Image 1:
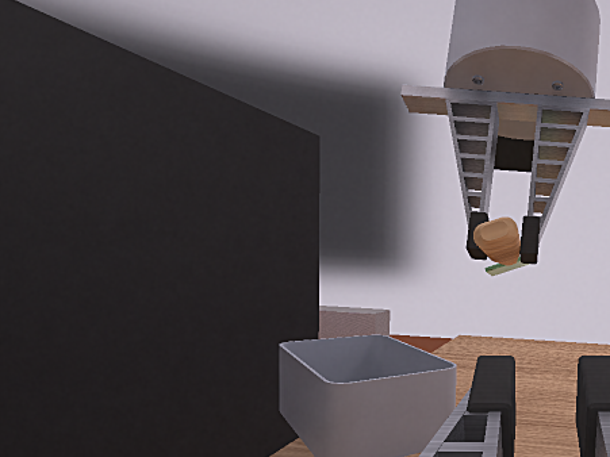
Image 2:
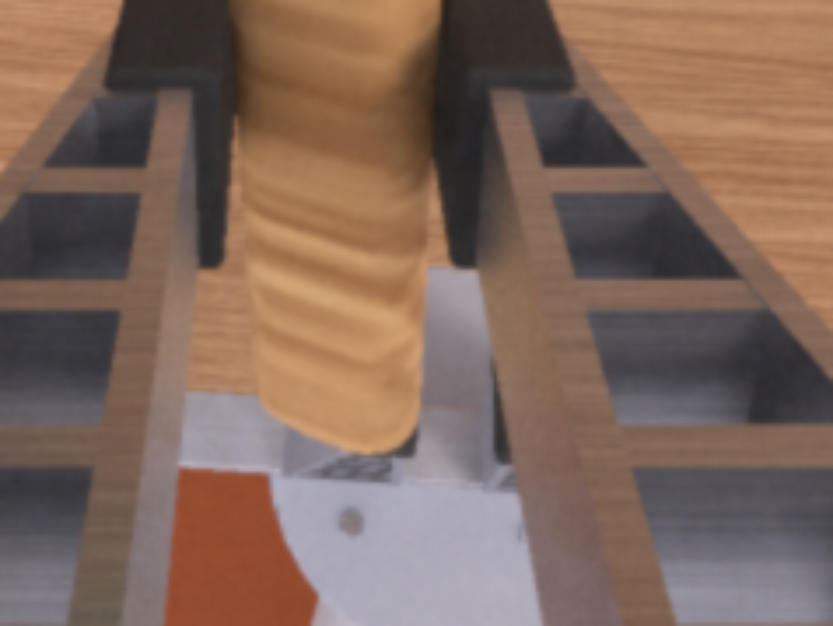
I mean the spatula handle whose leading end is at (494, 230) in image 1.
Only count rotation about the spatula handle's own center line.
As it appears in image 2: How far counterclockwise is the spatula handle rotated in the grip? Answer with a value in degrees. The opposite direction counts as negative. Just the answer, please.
-23

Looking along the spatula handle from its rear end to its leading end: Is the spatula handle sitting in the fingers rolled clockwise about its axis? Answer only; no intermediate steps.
Yes

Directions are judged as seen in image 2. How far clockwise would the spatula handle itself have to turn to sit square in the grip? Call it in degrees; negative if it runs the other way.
-23

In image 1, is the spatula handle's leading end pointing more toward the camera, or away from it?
Toward
